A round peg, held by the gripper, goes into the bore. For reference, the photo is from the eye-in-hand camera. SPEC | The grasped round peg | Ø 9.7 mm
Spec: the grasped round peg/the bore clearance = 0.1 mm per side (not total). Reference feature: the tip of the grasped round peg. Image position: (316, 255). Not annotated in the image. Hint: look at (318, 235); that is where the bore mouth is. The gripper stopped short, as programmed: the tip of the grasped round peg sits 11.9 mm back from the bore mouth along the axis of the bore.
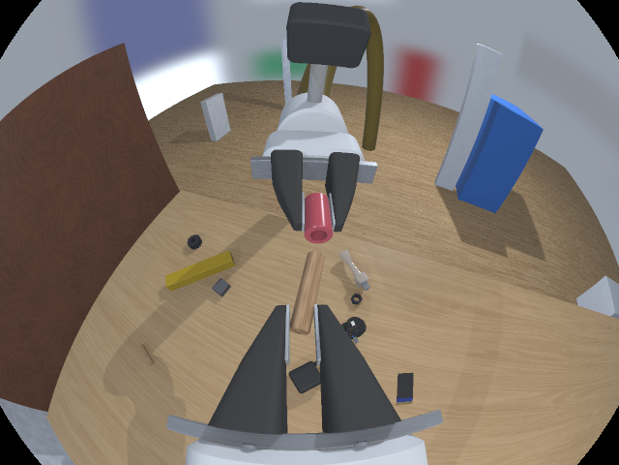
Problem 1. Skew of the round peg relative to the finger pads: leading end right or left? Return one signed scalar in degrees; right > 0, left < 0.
+13
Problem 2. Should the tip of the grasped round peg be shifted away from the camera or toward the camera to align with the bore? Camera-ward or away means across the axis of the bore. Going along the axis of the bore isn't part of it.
Toward
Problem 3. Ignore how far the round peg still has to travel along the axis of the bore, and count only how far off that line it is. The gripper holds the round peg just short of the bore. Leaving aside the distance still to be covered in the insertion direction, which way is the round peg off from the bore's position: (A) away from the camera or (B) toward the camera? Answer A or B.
A
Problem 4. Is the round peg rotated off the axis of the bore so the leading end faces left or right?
Right
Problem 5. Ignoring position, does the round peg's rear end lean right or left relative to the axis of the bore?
Left
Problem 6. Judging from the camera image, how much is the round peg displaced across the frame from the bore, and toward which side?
2 mm toward the left
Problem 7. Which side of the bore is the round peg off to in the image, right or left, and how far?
Left, 2 mm
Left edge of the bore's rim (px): (310, 236)
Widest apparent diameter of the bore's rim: 17 px
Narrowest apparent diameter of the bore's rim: 11 px
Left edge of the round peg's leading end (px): (308, 254)
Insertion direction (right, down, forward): [-0.02, -0.78, 0.63]
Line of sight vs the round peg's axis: 56 degrees
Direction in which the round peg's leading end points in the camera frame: [0.19, -0.75, 0.63]
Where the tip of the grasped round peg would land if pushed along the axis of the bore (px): (315, 238)
